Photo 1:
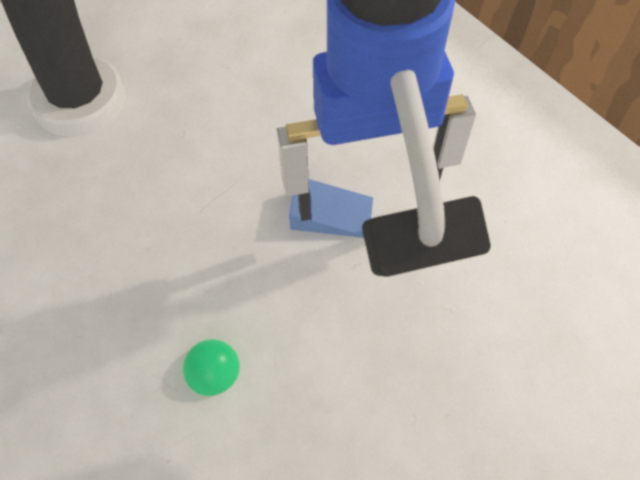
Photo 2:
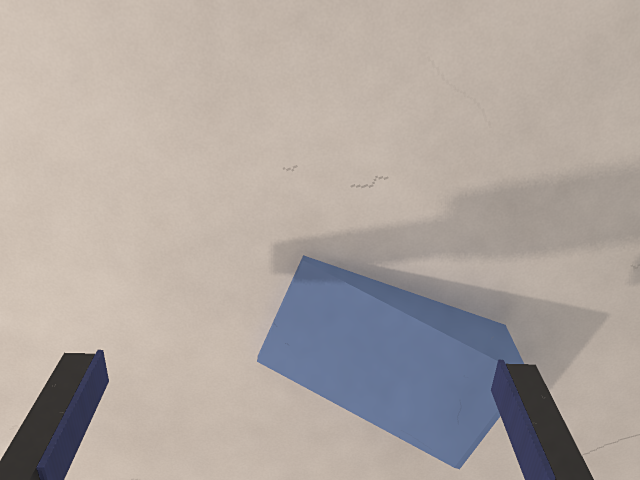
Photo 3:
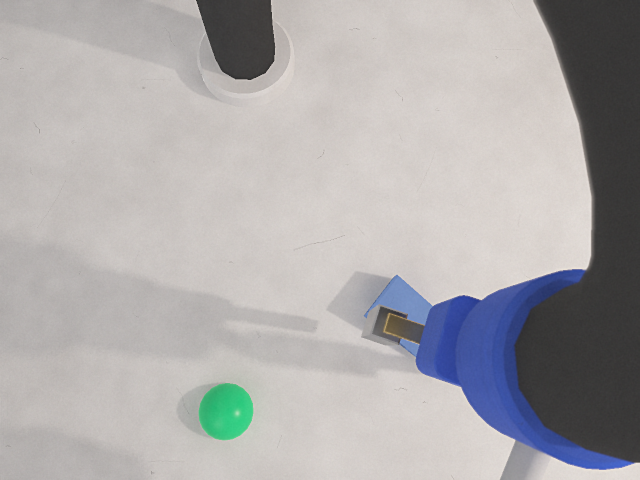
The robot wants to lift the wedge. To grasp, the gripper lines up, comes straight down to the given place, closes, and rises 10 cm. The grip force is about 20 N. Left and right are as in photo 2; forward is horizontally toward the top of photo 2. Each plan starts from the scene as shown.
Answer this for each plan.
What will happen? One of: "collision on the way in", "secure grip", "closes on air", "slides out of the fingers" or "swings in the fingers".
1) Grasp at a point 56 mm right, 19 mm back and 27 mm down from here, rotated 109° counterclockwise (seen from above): slides out of the fingers
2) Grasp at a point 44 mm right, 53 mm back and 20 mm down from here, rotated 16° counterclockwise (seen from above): slides out of the fingers
